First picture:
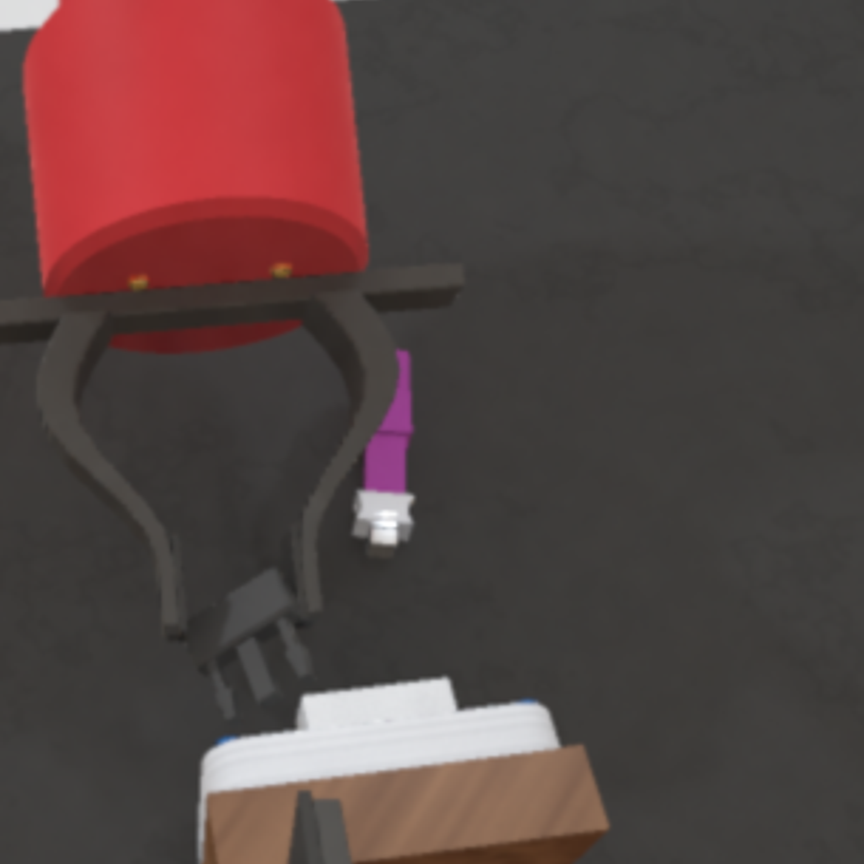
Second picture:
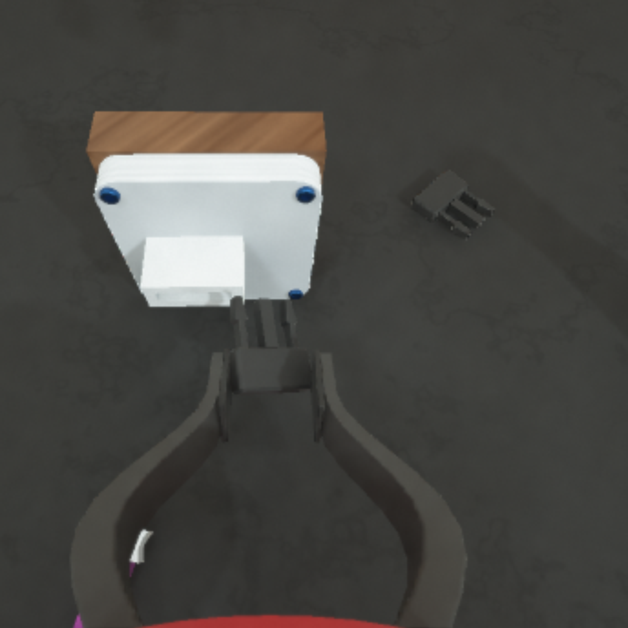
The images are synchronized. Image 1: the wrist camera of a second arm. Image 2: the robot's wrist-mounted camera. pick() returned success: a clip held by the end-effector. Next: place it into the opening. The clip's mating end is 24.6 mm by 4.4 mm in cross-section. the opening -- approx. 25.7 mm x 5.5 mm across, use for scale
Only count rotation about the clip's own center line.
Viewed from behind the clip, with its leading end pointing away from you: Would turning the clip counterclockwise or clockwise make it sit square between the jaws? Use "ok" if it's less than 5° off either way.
Counterclockwise
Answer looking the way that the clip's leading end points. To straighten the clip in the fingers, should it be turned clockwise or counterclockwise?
Counterclockwise
